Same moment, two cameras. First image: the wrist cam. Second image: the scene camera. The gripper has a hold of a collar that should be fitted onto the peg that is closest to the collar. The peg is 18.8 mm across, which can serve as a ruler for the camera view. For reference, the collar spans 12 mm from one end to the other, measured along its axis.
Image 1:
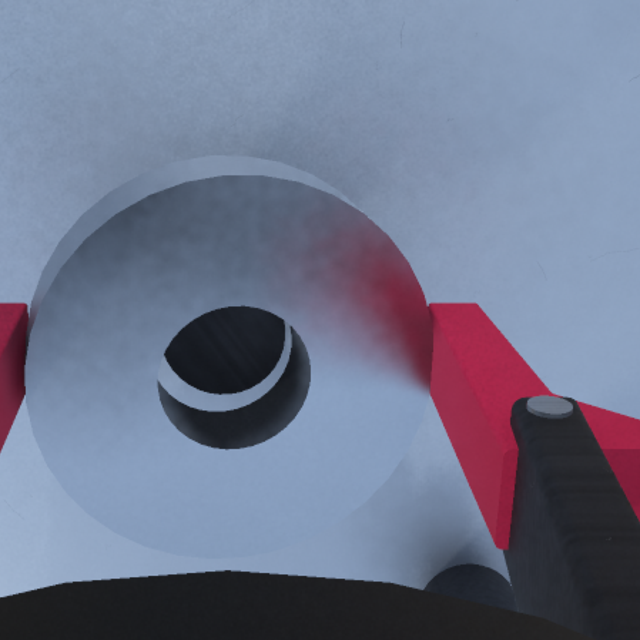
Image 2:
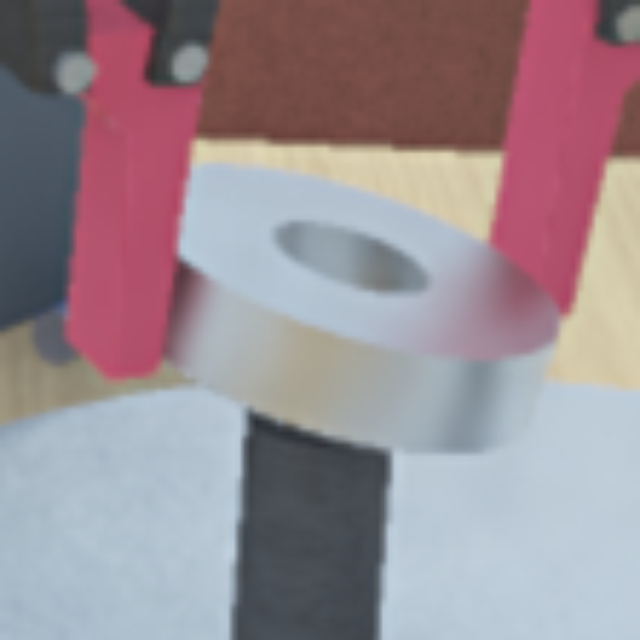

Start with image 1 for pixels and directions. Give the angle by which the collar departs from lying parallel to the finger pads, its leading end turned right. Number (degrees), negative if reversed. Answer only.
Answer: -9

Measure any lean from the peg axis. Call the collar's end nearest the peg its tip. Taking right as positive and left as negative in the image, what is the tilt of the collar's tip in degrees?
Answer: -10°

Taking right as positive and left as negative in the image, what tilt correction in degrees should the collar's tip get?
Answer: 10°

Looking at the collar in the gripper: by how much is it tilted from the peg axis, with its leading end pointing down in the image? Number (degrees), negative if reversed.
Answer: -7
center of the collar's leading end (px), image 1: (221, 345)
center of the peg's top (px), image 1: (222, 334)
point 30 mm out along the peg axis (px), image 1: (214, 393)
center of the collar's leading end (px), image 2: (323, 349)
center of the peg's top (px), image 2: (320, 417)
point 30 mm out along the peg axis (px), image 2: (336, 184)
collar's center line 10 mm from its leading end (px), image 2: (345, 275)
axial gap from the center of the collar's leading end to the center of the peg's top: 8.5 mm
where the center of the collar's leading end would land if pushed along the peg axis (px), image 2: (318, 415)
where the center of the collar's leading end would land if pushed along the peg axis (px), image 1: (222, 331)
